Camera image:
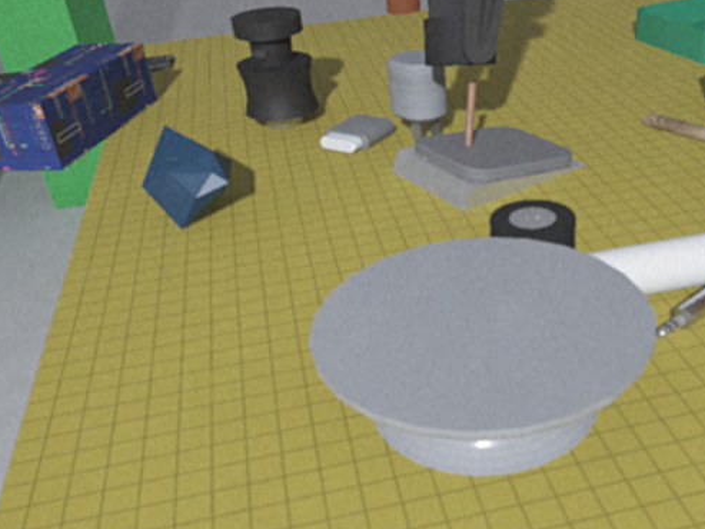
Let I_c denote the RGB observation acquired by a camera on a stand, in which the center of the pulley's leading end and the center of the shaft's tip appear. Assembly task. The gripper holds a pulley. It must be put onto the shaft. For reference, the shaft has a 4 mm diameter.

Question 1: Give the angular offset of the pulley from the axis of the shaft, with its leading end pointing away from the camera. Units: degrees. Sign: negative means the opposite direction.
-12
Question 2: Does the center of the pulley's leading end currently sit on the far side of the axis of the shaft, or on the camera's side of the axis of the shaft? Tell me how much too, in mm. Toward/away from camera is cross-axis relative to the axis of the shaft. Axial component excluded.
Unclear from this view: somewhere between 8.0 mm to the camera's side and 6.0 mm to the far side. A closer look or another angle would help.
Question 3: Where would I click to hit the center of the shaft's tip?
(472,82)
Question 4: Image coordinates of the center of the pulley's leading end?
(460,65)
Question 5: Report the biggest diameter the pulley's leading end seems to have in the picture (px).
71
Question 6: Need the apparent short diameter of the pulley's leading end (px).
1
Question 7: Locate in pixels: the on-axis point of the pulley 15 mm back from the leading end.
(459,33)
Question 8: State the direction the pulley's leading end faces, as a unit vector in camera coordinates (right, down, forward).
[0.03, 0.95, 0.30]
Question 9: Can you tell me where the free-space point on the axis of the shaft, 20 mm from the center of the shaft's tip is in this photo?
(475,41)
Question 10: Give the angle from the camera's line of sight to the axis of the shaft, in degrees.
78
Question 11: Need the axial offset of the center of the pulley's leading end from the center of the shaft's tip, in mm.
8.6
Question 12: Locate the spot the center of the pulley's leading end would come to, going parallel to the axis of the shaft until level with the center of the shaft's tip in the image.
(459,82)
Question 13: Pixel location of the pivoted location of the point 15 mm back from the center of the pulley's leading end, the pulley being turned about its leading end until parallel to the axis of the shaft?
(462,33)
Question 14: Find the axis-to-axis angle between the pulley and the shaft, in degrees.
13
